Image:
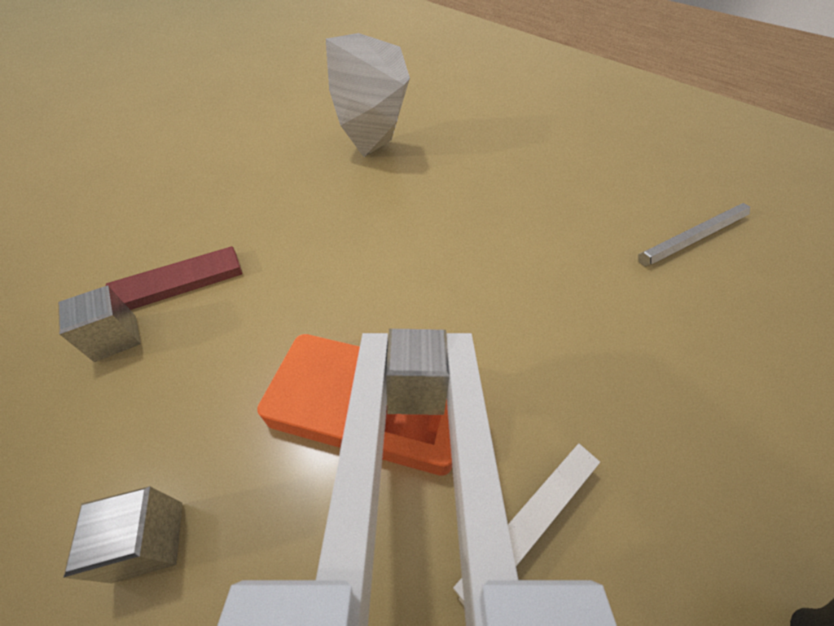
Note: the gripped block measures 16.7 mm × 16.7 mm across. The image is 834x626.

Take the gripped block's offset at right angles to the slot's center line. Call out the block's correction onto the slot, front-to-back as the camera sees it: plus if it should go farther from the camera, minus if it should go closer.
-1.3 mm
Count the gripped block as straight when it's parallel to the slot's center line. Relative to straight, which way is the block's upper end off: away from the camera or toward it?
Its upper end is off away from the camera.
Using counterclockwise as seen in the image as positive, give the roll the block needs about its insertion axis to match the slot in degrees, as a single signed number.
-15
